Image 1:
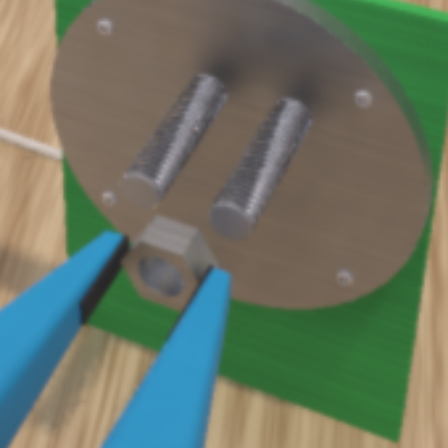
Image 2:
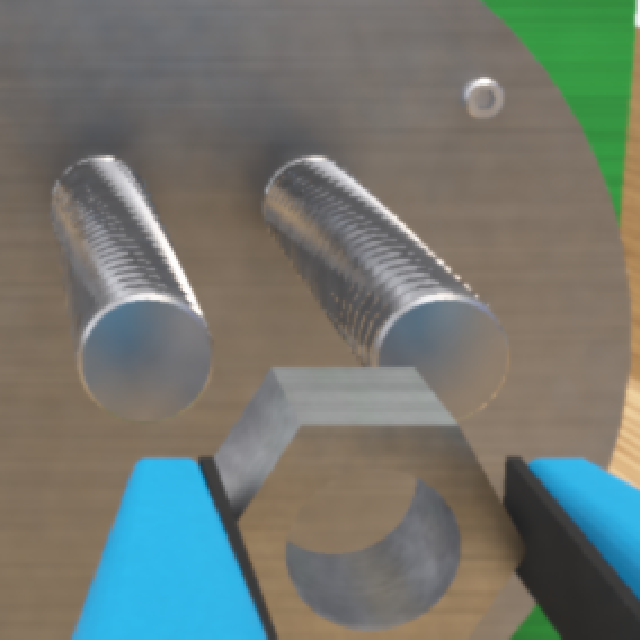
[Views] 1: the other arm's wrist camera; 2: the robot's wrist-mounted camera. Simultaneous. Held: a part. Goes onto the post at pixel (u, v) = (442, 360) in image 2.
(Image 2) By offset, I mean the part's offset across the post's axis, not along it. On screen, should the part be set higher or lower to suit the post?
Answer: higher

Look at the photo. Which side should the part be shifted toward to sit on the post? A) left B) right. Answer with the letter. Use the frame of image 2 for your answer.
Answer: B

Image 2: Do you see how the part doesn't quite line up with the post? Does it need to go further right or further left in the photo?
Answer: It needs to go further right.

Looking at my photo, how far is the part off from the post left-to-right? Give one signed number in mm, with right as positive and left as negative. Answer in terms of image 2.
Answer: -10.6 mm
